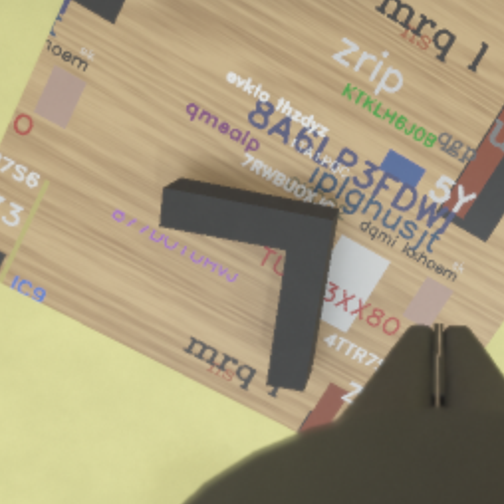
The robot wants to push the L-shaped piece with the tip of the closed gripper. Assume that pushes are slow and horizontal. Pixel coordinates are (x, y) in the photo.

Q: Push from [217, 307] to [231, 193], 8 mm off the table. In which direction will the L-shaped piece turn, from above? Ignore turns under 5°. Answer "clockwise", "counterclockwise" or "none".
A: clockwise
